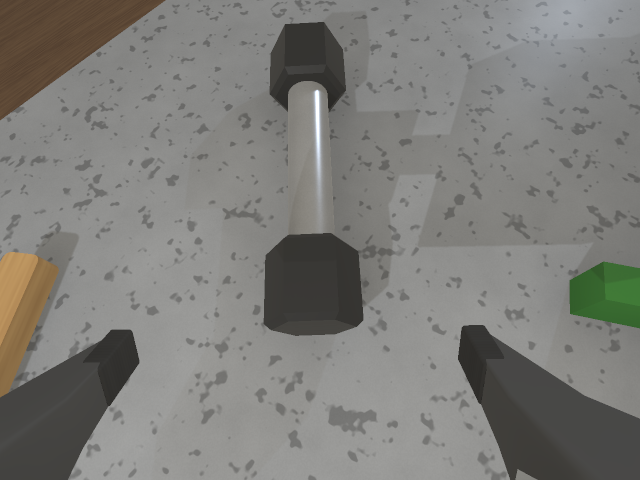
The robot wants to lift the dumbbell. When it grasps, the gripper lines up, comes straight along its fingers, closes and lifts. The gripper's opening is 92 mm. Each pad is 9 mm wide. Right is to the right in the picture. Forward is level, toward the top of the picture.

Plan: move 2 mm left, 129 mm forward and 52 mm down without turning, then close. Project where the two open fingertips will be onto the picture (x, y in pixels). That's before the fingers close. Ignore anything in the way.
(222, 115) and (393, 110)

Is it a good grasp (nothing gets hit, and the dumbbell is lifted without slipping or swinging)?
No.

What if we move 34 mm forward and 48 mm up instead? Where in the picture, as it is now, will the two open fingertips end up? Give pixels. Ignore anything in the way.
(61, 147) and (503, 135)

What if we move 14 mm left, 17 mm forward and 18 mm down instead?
(131, 304) and (396, 301)
